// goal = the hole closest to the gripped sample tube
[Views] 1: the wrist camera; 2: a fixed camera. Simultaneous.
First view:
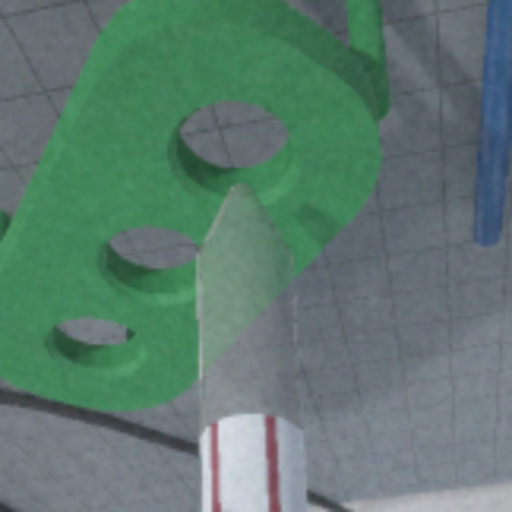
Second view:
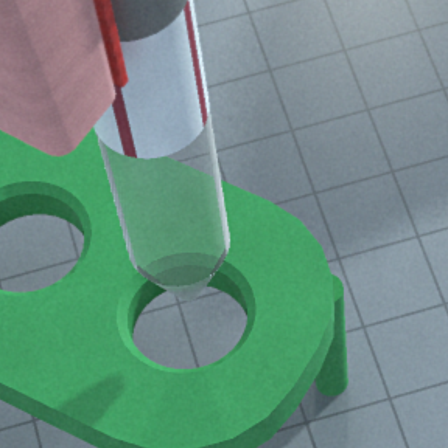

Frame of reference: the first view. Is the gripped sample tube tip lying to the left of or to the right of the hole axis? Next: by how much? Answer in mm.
right, 0.7 mm

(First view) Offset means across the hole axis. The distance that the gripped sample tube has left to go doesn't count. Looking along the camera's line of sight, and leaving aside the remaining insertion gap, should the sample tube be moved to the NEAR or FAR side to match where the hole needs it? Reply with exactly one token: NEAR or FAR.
FAR

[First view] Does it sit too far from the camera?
No.

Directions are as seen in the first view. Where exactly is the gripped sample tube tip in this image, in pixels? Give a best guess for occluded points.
(242, 191)

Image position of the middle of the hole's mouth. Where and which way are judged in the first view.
(235, 159)

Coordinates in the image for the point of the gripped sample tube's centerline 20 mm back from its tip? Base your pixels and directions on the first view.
(247, 320)

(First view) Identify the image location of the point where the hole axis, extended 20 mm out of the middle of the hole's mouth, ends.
(240, 284)

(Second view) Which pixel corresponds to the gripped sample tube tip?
(188, 290)

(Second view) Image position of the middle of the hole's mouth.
(186, 311)

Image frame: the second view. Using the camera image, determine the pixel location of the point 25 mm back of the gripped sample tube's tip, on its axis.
(164, 176)

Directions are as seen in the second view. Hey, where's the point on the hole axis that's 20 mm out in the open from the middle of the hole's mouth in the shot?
(167, 227)

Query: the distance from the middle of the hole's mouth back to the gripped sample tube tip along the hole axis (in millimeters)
6.3 mm

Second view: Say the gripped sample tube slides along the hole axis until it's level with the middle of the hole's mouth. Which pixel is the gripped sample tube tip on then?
(194, 315)

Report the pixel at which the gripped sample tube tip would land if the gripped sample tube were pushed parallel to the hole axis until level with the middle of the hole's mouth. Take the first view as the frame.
(240, 153)

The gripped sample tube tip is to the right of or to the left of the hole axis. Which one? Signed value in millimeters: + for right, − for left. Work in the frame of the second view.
0.9

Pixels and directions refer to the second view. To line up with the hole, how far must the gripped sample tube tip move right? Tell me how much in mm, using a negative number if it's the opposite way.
-0.9
